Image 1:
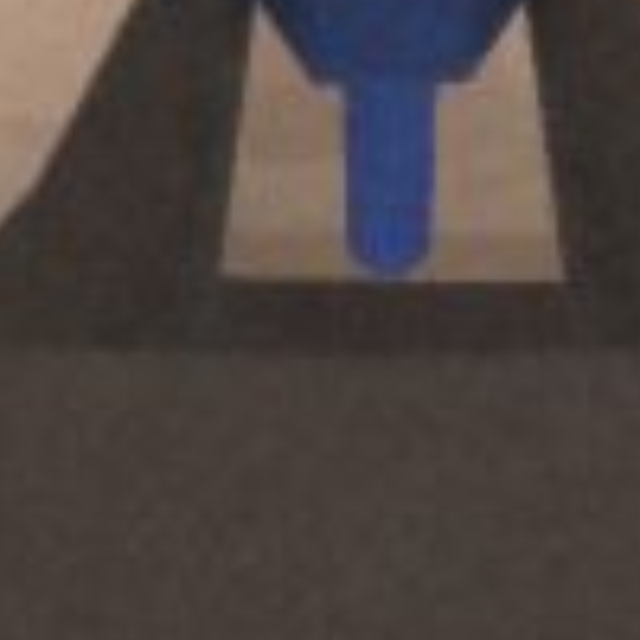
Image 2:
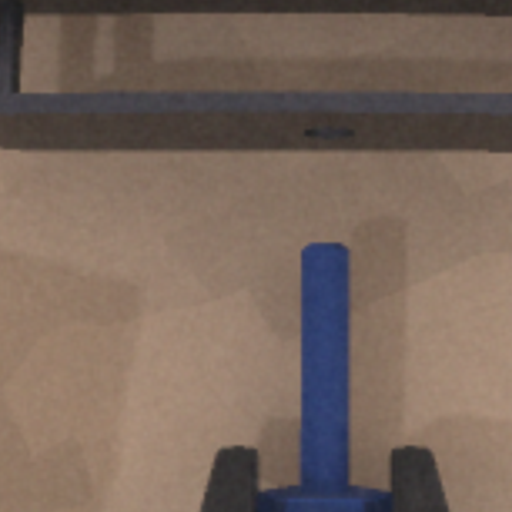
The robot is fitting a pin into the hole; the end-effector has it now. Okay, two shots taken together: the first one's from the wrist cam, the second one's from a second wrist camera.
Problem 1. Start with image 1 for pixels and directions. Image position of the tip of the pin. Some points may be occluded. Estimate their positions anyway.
x=389, y=244
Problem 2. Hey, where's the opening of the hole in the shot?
x=385, y=396
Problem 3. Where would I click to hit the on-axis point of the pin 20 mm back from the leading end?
x=389, y=111
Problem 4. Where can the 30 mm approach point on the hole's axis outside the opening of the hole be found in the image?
x=383, y=228
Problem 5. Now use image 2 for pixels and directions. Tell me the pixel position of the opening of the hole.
x=329, y=133
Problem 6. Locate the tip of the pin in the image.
x=325, y=244
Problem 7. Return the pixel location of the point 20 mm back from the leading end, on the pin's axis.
x=325, y=381
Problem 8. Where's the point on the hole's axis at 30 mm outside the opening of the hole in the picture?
x=329, y=345
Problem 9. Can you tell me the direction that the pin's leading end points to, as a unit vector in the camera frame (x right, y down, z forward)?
[0.01, -0.99, 0.11]
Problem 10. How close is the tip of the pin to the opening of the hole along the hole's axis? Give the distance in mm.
15.0 mm
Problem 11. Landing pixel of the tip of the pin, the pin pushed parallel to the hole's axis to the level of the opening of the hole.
x=325, y=143
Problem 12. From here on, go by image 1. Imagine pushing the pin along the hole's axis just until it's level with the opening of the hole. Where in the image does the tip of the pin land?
x=389, y=326
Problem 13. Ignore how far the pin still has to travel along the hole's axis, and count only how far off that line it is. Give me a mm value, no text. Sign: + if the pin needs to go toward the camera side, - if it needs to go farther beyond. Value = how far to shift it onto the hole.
7.1
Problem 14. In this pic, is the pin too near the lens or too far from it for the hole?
Too far
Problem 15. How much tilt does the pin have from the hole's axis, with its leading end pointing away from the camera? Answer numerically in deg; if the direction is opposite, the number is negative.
-1
